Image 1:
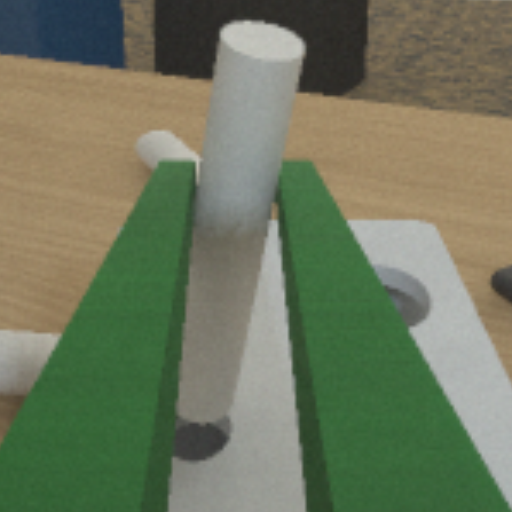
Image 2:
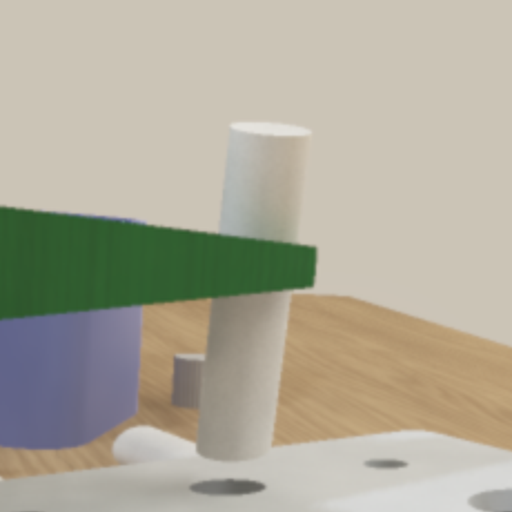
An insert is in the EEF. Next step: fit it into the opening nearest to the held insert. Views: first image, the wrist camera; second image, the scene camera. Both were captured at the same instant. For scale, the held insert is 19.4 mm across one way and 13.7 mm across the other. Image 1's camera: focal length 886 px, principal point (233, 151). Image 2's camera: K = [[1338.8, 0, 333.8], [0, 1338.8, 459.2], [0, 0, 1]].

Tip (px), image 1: (200, 388)
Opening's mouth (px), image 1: (195, 428)
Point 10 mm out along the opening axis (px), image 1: (194, 384)
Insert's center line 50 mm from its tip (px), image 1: (241, 156)
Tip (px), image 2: (233, 448)
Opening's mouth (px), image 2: (228, 487)
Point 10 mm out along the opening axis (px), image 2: (231, 443)
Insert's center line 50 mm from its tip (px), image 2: (259, 229)
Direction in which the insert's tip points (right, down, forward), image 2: [-0.14, 0.92, 0.38]
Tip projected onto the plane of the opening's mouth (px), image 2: (231, 488)
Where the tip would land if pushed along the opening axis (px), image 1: (201, 428)

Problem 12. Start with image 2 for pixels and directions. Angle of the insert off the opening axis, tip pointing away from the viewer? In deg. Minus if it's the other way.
10

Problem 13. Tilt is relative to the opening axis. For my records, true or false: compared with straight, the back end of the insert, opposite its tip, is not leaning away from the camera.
True

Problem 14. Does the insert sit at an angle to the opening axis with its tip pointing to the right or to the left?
Left

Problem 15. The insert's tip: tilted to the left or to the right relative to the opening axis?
Left

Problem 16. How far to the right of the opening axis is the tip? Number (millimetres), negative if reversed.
0.7

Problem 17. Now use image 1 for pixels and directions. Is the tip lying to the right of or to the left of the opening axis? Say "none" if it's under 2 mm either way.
none
